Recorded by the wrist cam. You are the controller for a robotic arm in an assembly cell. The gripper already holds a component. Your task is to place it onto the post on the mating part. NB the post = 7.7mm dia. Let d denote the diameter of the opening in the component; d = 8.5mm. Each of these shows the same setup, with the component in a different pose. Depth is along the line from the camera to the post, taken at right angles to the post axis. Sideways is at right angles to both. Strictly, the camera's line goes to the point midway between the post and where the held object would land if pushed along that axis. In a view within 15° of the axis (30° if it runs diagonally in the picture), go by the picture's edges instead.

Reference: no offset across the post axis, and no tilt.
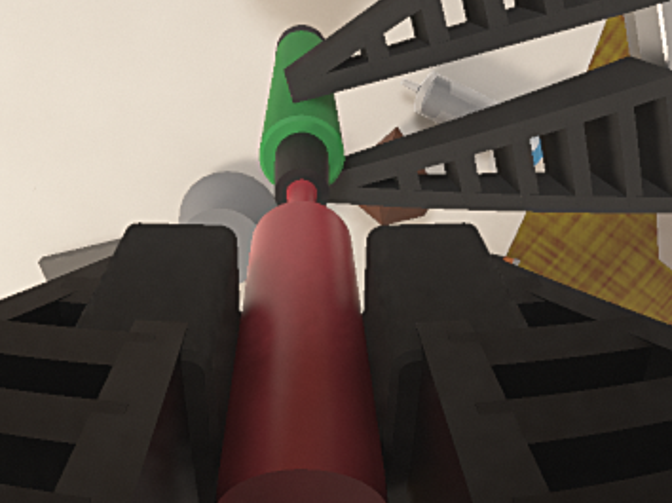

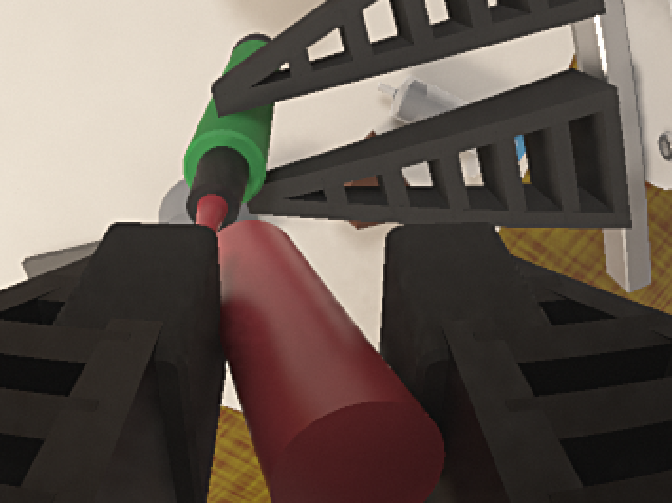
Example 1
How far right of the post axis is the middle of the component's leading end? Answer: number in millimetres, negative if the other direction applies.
6
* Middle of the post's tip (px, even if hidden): (203, 238)
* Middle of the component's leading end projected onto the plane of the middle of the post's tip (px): (254, 237)

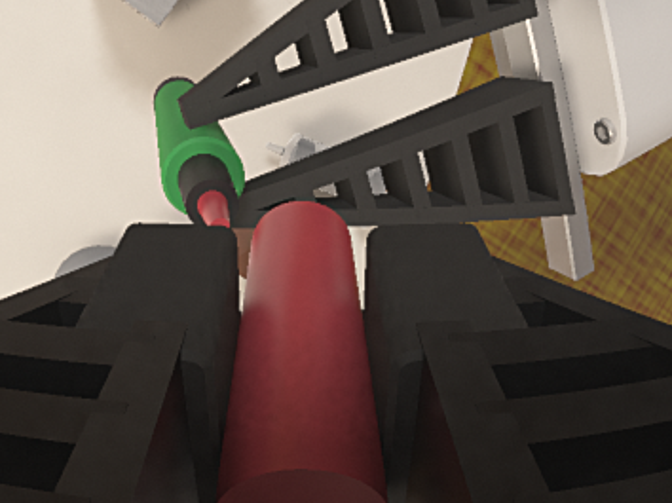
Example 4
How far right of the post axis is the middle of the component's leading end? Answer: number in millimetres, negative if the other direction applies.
7
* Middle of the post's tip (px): (220, 227)
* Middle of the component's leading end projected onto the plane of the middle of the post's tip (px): (287, 222)
